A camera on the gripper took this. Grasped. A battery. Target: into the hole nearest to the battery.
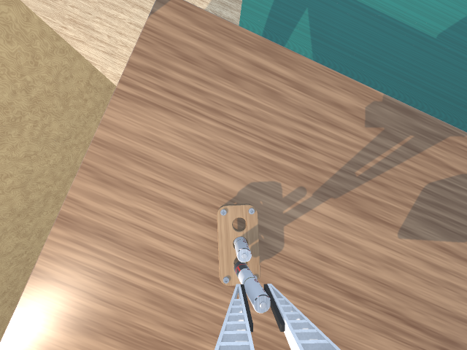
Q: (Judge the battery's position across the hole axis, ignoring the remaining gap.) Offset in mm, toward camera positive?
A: 1.4 mm
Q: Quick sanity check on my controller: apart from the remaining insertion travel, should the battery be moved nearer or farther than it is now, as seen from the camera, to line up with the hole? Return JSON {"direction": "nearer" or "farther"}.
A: {"direction": "farther"}
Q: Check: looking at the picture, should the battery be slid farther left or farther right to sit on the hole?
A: Farther right
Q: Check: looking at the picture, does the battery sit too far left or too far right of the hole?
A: Too far left
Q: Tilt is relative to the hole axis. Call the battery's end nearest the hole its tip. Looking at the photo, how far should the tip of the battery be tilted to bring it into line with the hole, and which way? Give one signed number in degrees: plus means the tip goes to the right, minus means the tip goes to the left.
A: 10°
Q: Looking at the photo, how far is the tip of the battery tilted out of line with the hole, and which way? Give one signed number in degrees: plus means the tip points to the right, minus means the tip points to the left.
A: -10°
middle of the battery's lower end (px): x=240, y=267
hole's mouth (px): x=241, y=263
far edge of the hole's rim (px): x=242, y=269
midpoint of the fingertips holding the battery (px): x=253, y=286
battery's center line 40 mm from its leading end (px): x=259, y=299
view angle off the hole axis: 25°
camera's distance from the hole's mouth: 17.3 cm
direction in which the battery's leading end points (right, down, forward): [-0.20, 0.00, 0.98]
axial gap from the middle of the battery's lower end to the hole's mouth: 9.4 mm
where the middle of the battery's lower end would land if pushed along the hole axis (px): x=239, y=262
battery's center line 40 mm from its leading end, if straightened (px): x=248, y=300
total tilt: 10°
